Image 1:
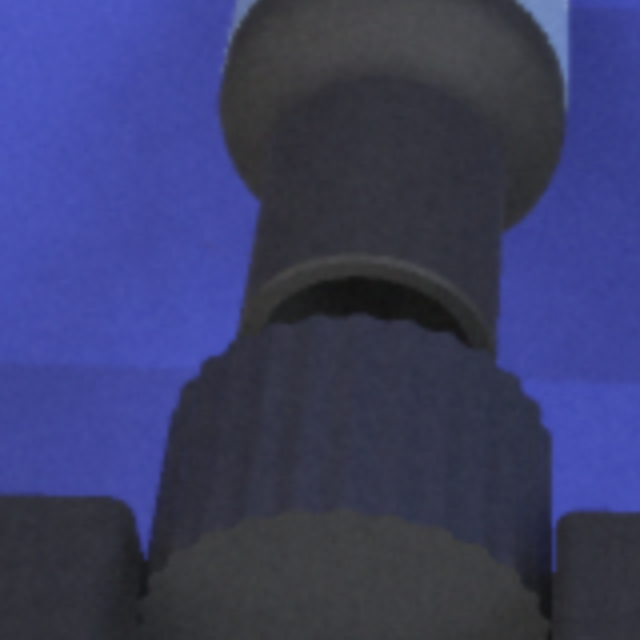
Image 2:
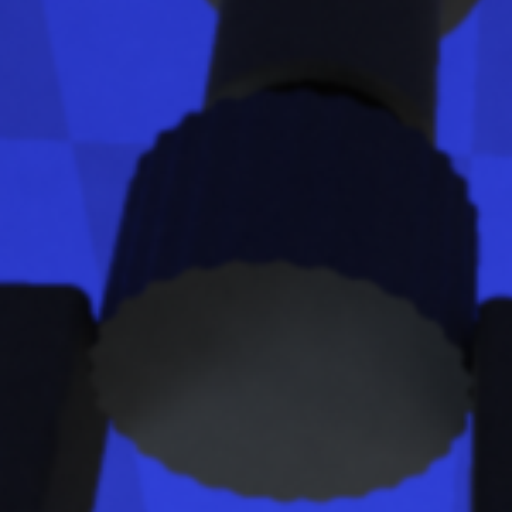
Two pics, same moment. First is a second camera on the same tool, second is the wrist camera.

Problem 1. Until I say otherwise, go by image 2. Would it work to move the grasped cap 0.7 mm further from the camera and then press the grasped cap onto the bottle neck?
Yes. It's already straight, so go ahead.
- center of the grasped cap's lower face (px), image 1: [362, 452]
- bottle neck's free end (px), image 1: [366, 357]
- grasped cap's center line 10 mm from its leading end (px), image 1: [351, 572]
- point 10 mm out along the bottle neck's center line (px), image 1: [354, 466]
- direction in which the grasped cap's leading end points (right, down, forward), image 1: [0.01, -0.78, 0.62]
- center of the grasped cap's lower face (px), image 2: [303, 224]
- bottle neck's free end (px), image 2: [316, 153]
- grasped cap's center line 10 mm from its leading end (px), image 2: [289, 331]
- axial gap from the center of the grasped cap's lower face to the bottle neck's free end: 8.0 mm
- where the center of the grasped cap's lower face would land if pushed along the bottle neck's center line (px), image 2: [312, 145]
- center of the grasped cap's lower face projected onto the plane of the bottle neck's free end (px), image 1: [371, 365]
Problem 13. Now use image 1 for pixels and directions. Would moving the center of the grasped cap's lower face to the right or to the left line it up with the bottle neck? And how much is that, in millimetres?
0.4 mm left
